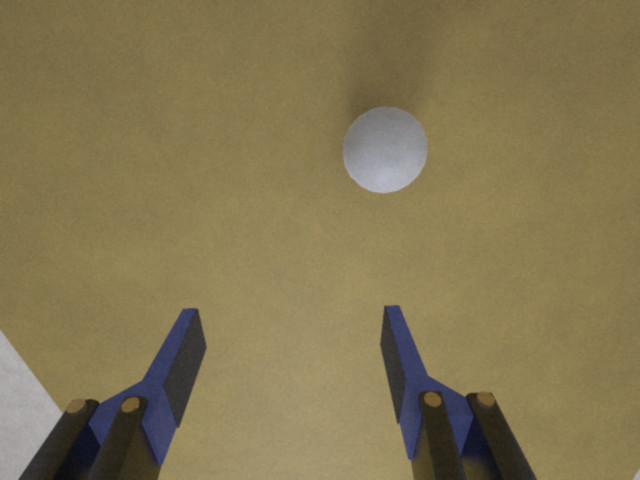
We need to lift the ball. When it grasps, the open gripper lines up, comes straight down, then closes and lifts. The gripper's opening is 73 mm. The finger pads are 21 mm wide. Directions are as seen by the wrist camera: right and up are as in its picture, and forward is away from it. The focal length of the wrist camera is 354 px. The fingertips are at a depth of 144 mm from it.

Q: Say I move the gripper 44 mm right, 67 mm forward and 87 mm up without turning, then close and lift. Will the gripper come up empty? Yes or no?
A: No

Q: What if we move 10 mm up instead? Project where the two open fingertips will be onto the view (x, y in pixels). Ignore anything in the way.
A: [202, 304] and [381, 302]

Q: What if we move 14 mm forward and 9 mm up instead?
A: [212, 300] and [376, 298]

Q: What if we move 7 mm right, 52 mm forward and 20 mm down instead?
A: [246, 340] and [377, 338]

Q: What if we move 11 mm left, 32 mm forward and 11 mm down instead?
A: [202, 335] and [349, 333]

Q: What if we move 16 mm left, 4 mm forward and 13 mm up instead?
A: [168, 294] and [343, 291]

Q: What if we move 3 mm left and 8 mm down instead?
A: [196, 348] and [375, 345]

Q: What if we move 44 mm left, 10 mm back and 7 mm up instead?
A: [77, 315] and [271, 312]

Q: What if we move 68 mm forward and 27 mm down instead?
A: [240, 345] and [362, 343]
